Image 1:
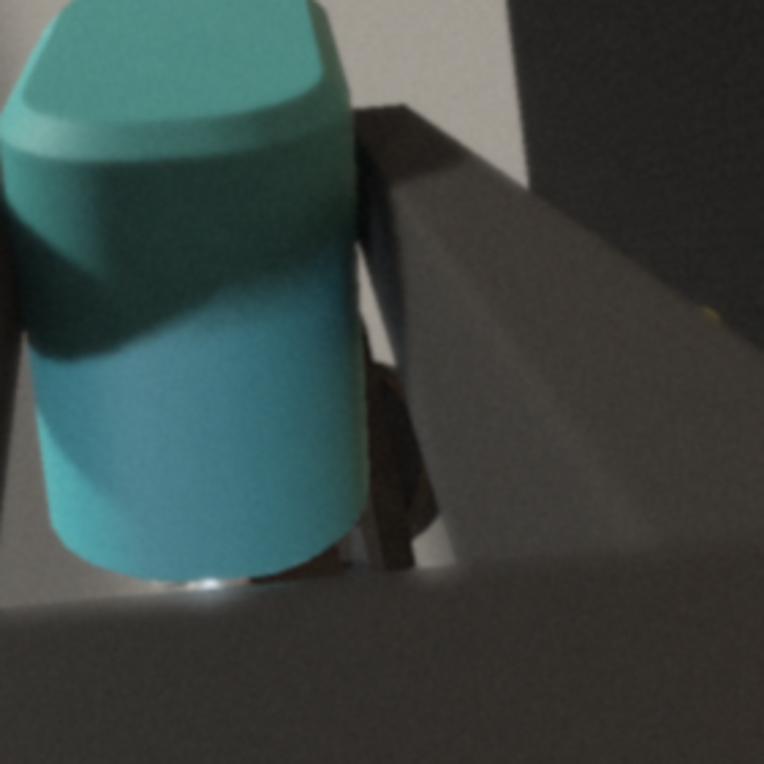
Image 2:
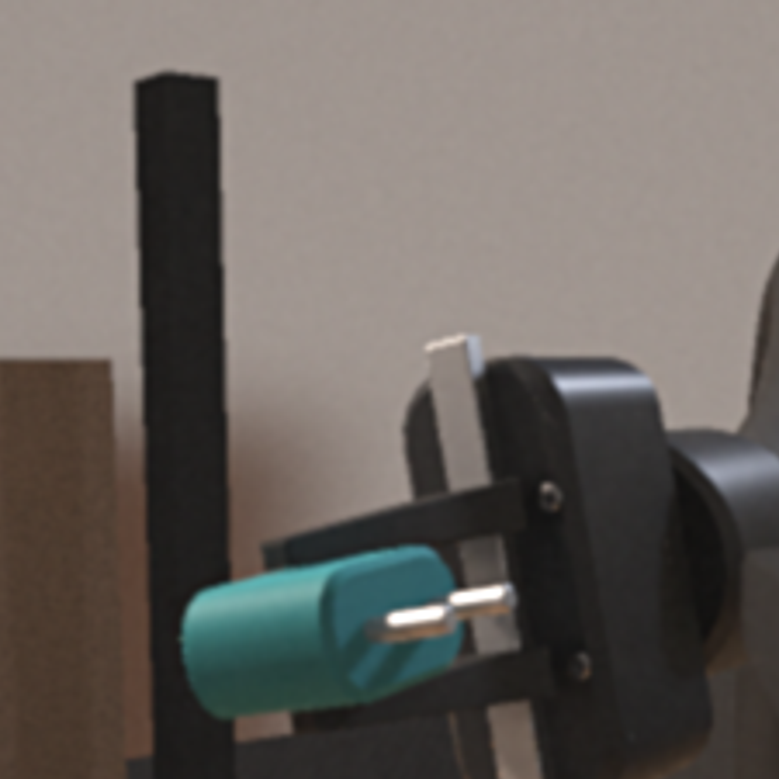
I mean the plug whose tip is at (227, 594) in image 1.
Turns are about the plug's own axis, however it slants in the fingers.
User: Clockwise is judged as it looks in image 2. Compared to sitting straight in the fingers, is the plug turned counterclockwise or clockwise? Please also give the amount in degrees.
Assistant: 3° counterclockwise

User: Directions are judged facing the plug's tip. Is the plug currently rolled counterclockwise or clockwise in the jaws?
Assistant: Counterclockwise

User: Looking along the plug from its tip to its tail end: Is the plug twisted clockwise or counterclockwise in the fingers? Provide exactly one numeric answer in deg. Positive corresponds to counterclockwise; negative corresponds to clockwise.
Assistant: +3
